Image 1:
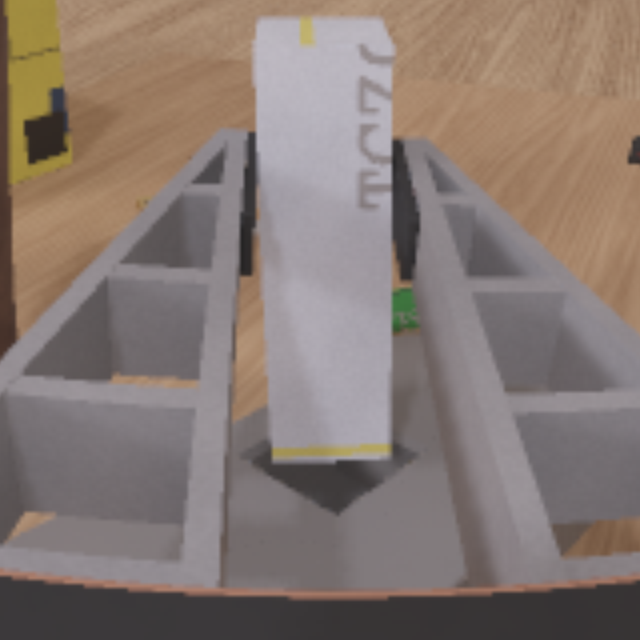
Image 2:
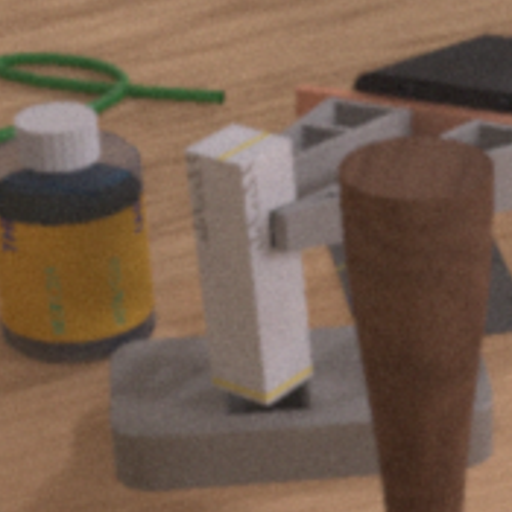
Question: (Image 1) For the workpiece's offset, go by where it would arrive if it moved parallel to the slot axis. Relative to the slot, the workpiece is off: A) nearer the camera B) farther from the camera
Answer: B

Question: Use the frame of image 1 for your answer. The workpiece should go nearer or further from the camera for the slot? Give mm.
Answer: Nearer, 1.7 mm.

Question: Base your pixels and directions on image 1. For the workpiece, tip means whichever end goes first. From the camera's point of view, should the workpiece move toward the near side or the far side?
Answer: Toward the near side.
